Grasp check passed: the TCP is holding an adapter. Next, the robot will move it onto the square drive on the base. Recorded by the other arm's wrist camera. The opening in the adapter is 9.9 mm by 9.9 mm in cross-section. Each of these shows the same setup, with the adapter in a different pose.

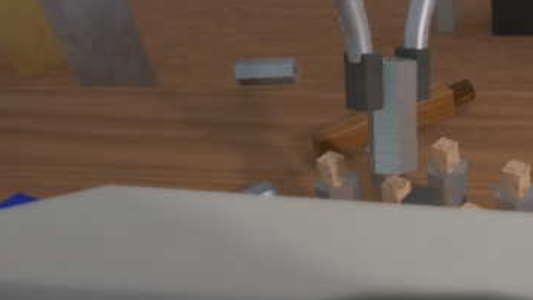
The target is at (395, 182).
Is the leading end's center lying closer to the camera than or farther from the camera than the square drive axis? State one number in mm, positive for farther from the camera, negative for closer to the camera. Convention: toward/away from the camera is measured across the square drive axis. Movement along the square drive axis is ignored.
0.2
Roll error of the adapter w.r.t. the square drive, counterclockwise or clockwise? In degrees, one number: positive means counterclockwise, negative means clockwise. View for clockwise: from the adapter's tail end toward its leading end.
27
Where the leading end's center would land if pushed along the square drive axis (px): (395, 182)
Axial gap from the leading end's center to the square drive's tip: 7.4 mm

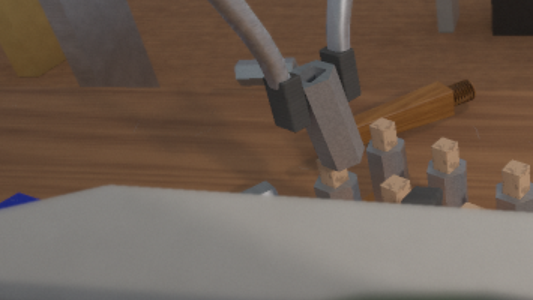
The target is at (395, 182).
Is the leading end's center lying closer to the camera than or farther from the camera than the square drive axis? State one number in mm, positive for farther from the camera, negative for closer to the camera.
25.1
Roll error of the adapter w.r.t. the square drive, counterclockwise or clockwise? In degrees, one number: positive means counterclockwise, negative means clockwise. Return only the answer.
0
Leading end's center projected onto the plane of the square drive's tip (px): (344, 160)
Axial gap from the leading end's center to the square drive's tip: 1.7 mm

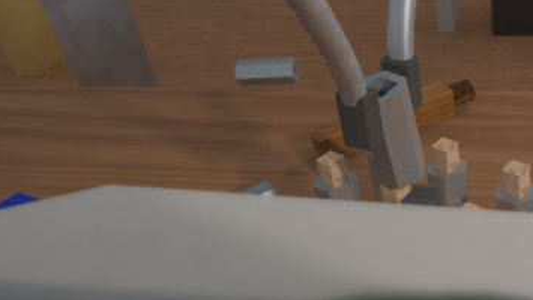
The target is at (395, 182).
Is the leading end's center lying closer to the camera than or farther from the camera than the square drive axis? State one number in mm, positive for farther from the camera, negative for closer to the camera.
0.7
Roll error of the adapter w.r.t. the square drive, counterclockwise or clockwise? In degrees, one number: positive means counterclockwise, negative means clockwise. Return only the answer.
-2
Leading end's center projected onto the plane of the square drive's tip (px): (404, 180)
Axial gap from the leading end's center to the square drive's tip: 4.5 mm

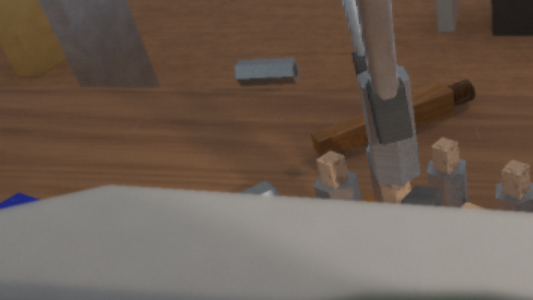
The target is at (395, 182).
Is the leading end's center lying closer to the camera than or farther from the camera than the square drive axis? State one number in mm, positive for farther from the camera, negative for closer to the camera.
-1.4
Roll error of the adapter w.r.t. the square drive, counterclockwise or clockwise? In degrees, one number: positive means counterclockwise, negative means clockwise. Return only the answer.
24
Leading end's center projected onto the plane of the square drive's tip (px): (398, 184)
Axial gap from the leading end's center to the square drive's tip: 6.2 mm

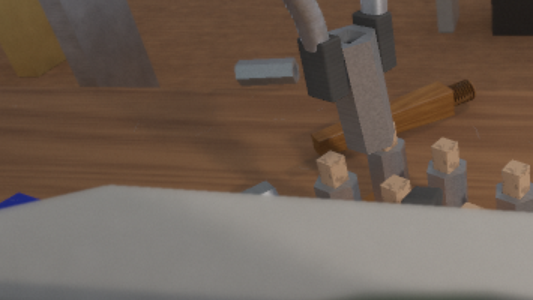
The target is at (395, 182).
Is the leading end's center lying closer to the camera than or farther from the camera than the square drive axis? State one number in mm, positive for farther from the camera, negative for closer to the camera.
-0.4
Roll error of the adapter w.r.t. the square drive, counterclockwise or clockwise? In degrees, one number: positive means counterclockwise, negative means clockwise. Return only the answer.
3
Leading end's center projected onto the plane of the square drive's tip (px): (379, 185)
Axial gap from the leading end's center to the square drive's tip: 22.8 mm

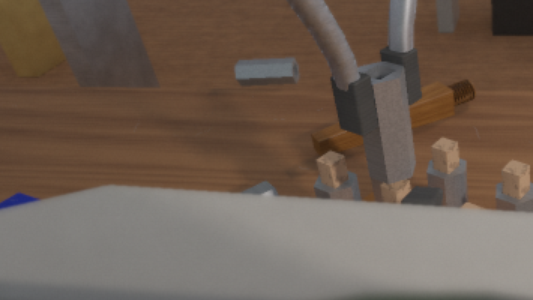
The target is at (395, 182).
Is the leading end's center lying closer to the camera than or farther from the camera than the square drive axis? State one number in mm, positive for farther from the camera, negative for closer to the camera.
0.0
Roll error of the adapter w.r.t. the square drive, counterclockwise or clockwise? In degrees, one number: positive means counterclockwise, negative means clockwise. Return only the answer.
0
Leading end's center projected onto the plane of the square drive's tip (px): (395, 182)
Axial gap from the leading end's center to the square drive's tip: 6.4 mm

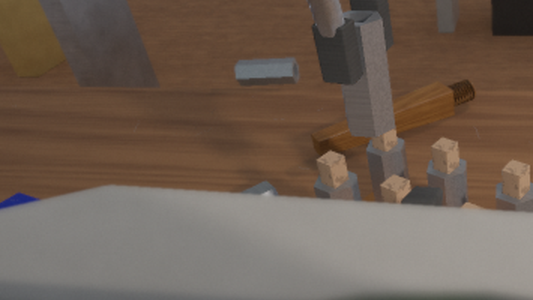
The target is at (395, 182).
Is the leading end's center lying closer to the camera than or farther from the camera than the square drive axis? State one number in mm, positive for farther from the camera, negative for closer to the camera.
5.6
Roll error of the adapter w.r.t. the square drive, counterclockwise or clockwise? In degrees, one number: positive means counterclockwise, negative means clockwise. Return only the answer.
22
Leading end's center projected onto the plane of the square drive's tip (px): (380, 177)
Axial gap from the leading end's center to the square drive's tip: 25.8 mm

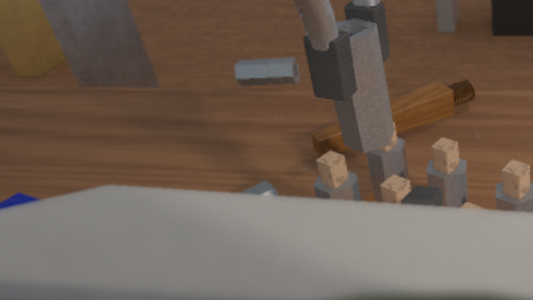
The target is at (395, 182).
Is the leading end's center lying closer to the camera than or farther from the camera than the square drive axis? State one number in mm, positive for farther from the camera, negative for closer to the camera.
-5.2
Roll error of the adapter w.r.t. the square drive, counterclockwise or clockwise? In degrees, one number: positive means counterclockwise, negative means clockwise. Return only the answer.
-1
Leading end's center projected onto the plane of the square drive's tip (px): (379, 192)
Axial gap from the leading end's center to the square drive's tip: 26.7 mm
